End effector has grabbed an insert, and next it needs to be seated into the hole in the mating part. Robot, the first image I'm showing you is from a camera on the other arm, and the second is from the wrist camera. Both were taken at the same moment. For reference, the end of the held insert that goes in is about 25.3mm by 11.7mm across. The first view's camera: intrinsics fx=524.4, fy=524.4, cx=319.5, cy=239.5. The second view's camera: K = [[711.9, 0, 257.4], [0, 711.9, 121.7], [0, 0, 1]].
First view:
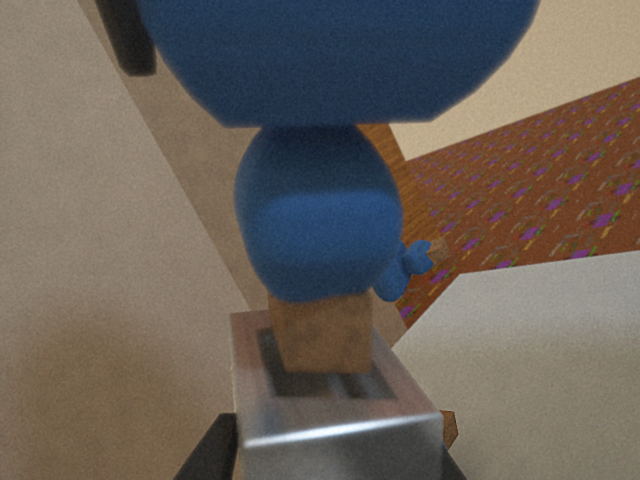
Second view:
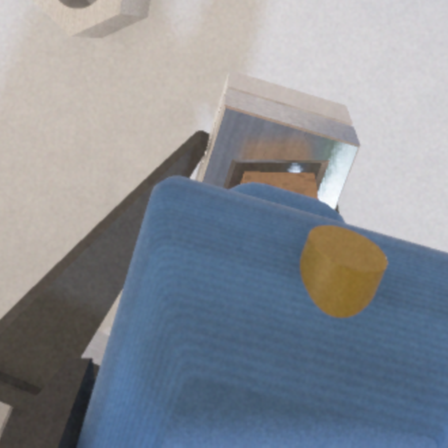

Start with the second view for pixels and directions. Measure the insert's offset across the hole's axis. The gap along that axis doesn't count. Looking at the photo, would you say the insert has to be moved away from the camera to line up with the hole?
Yes
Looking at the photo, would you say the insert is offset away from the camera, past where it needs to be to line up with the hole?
No
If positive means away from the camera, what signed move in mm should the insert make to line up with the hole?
+1 mm
